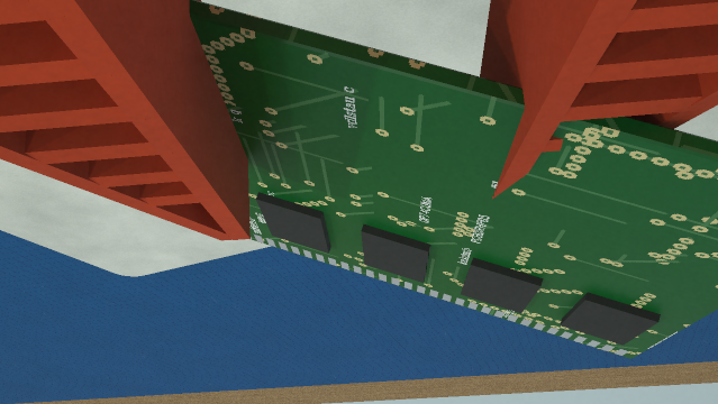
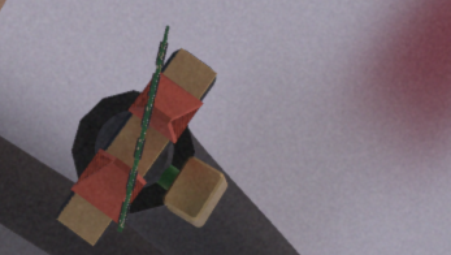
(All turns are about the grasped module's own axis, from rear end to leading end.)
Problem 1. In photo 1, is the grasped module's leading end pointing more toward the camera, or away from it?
away
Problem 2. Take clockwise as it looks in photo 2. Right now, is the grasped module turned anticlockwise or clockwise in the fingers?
anticlockwise
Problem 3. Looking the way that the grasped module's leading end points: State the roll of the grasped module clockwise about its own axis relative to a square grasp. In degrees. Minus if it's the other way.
23
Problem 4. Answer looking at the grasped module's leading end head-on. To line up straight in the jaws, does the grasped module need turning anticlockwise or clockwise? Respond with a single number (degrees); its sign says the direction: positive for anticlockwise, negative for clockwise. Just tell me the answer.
-23
